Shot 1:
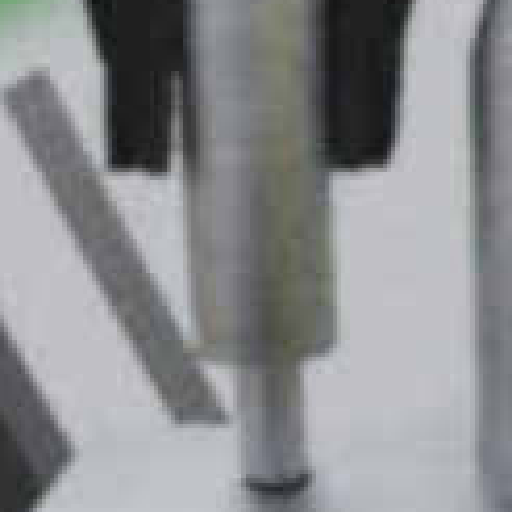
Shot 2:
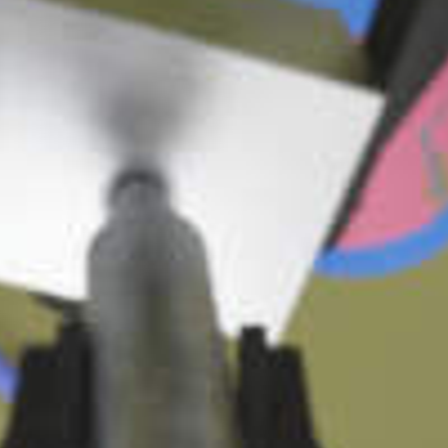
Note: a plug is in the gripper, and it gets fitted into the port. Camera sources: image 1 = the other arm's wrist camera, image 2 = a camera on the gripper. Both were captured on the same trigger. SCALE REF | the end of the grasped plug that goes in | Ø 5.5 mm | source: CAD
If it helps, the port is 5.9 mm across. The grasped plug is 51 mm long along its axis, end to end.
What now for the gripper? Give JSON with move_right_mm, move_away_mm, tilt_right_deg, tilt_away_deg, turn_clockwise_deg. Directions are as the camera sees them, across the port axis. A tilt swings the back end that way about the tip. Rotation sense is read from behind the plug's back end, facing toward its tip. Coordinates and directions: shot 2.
{"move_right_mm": -0.1, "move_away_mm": 0.1, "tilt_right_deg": 0, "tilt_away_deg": 0, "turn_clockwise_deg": 0}
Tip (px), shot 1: (276, 478)
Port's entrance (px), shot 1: (277, 479)
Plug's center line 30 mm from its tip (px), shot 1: (253, 96)
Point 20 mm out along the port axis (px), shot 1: (259, 231)
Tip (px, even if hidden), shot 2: (140, 199)
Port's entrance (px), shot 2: (139, 200)
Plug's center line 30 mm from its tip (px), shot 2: (159, 390)
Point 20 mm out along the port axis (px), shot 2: (152, 318)
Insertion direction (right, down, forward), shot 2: [-0.05, -0.50, 0.86]
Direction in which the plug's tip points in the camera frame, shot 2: [-0.04, -0.50, 0.86]
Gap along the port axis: 0.2 mm
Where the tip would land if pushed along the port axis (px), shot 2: (140, 199)
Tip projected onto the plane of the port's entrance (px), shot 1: (276, 480)
